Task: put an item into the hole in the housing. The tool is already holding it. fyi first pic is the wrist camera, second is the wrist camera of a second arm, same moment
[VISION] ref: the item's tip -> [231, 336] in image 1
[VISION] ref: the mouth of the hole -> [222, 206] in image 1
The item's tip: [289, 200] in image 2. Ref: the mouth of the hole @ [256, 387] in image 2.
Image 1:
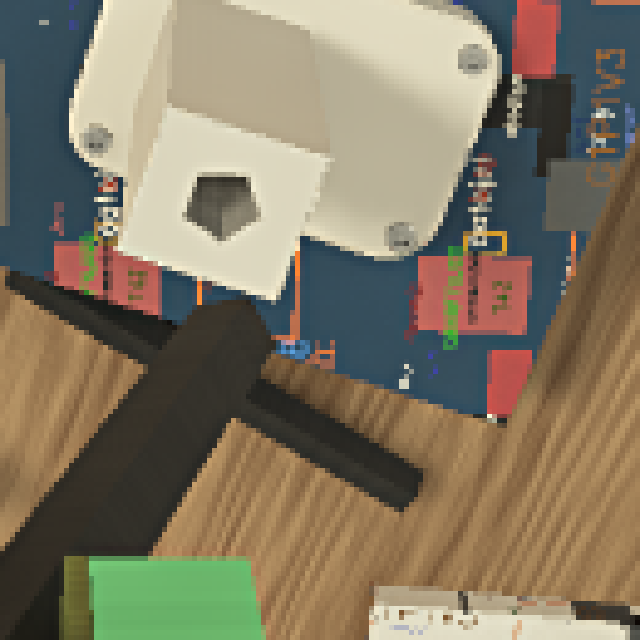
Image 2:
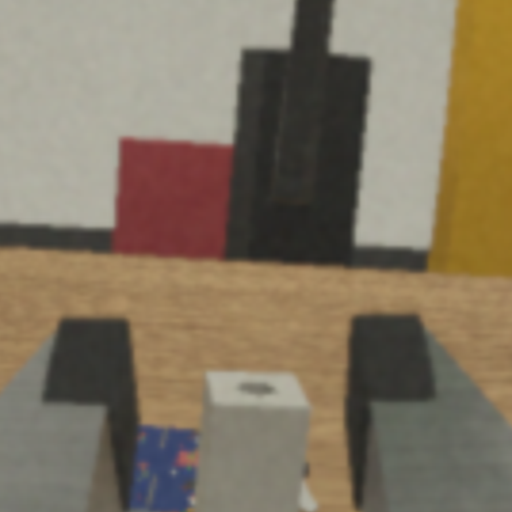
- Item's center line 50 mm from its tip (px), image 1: [101, 524]
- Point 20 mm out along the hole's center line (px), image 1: [223, 272]
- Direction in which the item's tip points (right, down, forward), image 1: [0.31, -0.14, 0.94]
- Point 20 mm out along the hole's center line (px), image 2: [264, 304]
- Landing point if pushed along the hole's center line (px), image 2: [271, 387]
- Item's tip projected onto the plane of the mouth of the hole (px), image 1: [228, 181]
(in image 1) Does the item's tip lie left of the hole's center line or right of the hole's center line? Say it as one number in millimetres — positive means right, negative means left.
0.8
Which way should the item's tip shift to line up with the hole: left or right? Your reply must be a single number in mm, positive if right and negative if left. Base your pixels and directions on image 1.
-0.8
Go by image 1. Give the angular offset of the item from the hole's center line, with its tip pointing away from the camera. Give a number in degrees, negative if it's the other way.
9
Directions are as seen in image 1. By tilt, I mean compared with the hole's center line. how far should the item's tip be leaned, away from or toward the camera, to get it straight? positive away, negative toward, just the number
-9°
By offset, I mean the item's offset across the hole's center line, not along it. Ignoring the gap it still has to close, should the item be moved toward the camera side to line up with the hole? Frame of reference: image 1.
No
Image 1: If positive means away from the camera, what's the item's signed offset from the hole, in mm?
-3.5 mm
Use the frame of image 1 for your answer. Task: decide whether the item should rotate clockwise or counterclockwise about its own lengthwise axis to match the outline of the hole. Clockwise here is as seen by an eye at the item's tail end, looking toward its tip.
Clockwise
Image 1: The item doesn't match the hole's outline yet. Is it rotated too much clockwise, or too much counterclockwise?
It's rotated too much counterclockwise.
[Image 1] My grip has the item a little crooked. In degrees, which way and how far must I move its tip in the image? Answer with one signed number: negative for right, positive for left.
12°
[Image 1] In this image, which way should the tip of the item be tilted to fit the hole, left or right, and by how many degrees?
Left, 12 degrees
